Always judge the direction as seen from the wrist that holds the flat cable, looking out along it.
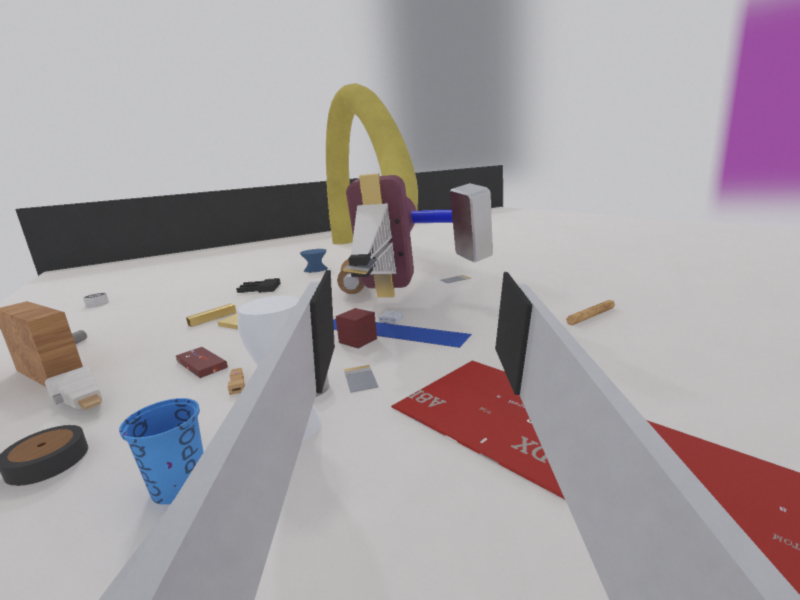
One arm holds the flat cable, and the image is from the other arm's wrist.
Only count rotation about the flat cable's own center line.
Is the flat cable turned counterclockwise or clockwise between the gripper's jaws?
counterclockwise
